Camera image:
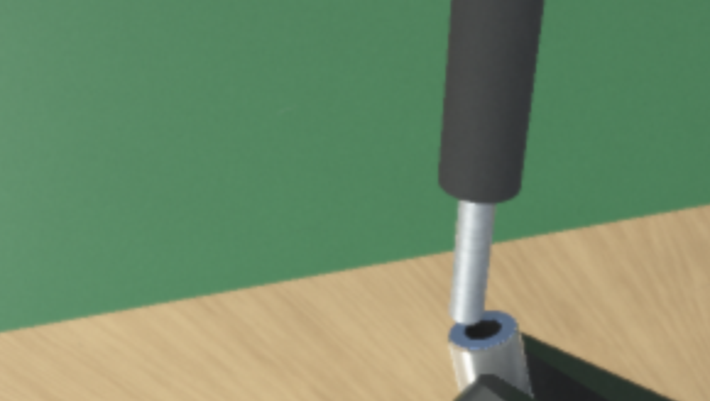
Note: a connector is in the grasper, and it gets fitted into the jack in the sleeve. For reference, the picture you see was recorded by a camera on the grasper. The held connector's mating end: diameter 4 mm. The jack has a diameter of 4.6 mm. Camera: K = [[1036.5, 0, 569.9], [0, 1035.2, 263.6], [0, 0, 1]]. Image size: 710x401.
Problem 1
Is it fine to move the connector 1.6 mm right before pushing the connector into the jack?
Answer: Not yet. Tilt the connector's tail end 14° left and 6° away from the camera, pivoting on its tip. Then make that move, and slide it straight in.
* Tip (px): [466, 317]
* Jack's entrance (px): [482, 329]
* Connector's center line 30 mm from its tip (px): [490, 78]
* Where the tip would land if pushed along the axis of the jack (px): [469, 331]
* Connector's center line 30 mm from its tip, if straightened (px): [412, 71]
